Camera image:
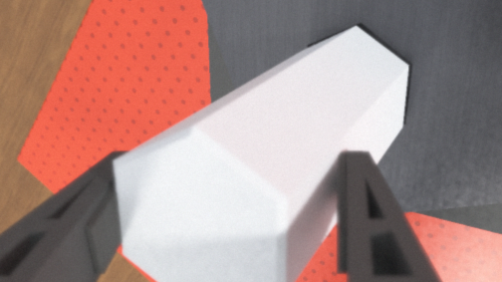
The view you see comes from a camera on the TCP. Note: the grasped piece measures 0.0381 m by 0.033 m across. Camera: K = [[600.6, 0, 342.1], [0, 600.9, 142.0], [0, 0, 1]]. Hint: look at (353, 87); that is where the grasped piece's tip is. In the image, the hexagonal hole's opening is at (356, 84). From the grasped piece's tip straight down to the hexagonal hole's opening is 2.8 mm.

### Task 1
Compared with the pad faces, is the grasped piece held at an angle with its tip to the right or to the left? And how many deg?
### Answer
Right, 19°
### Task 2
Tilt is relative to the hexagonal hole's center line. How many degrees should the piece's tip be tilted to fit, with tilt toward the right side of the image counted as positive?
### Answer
2°
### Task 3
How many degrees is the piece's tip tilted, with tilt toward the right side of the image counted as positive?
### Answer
-2°
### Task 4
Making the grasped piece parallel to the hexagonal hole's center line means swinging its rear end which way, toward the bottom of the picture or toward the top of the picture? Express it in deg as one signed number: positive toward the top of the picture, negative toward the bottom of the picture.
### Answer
-3
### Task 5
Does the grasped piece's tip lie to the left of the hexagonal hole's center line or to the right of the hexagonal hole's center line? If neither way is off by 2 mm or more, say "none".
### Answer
none
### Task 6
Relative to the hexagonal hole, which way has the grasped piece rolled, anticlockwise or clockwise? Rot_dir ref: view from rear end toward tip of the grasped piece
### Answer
Anticlockwise
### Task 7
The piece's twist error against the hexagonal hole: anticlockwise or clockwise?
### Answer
The twist error is anticlockwise.
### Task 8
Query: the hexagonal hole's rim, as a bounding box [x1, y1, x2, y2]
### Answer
[305, 25, 411, 139]
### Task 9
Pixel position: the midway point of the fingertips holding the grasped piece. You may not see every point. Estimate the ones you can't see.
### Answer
(242, 171)
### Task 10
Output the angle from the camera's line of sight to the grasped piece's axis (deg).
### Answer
24°
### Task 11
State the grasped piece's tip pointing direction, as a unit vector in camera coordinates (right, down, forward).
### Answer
[0.32, -0.35, 0.88]
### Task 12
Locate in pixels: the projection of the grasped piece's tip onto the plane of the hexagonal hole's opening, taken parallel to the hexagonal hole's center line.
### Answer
(356, 84)
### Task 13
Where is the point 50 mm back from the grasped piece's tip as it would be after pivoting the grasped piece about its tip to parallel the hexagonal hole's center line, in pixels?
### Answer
(280, 156)
